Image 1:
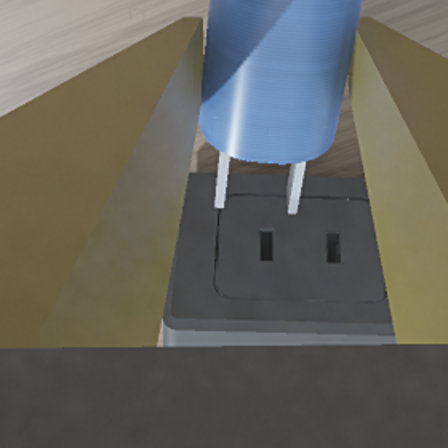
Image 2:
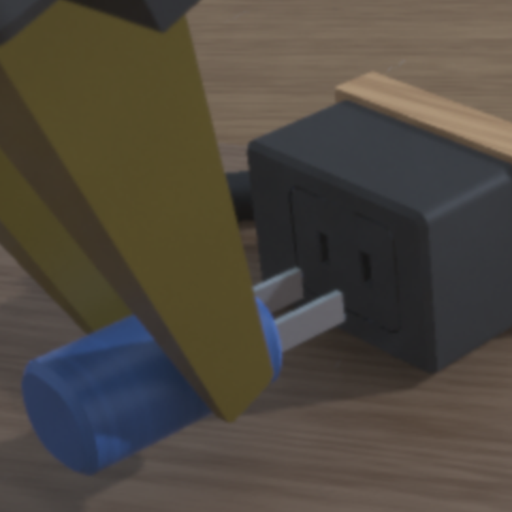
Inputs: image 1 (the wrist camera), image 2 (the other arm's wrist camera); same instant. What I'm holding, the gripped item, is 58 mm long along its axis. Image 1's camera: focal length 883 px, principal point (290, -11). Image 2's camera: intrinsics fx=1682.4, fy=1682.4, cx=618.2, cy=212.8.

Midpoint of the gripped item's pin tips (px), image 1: (255, 198)
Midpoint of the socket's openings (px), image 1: (300, 245)
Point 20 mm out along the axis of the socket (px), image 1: (308, 167)
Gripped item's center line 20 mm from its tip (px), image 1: (268, 112)
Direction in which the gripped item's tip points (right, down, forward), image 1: [-0.13, 0.84, 0.53]
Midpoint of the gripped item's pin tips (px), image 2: (321, 293)
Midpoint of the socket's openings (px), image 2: (344, 259)
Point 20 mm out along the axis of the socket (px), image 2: (267, 299)
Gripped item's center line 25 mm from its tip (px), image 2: (213, 345)
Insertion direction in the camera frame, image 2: [0.64, -0.37, 0.68]
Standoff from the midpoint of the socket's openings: 13.8 mm
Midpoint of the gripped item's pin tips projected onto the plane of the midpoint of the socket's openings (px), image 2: (373, 265)
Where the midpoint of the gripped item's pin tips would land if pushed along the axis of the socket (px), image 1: (252, 251)
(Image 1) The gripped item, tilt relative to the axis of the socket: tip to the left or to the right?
Left
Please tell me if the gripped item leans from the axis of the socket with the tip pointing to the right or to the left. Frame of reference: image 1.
Left
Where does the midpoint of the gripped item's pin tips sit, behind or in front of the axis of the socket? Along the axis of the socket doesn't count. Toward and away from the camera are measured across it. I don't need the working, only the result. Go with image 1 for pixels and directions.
In front
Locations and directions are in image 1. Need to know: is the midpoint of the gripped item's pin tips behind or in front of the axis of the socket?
In front
